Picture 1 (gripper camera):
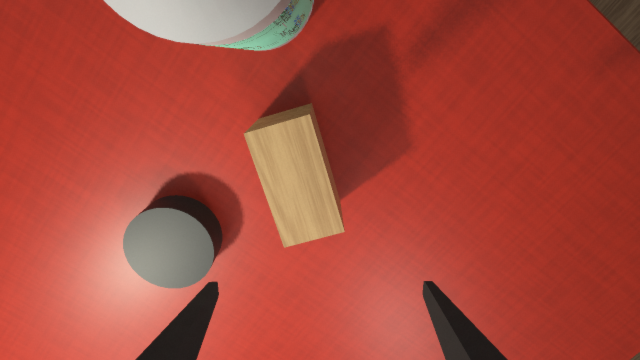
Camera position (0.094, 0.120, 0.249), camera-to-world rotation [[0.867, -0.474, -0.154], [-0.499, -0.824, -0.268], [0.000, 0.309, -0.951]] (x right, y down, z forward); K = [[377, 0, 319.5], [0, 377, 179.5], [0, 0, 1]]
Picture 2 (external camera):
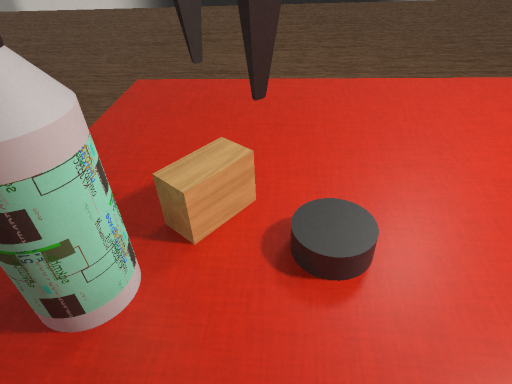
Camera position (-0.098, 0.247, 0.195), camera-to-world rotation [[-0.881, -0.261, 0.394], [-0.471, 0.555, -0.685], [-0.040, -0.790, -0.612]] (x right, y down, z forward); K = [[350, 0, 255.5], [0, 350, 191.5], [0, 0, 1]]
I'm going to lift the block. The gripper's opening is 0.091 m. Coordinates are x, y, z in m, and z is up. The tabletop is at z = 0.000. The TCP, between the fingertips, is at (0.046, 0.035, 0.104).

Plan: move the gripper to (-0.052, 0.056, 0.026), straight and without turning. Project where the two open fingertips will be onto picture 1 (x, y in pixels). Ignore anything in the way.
(109, 260) and (245, 259)

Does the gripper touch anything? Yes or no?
No

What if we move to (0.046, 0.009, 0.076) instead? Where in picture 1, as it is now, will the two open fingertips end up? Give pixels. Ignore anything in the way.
(260, 294) and (430, 293)

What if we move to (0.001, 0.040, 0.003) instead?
(199, 228) and (327, 227)
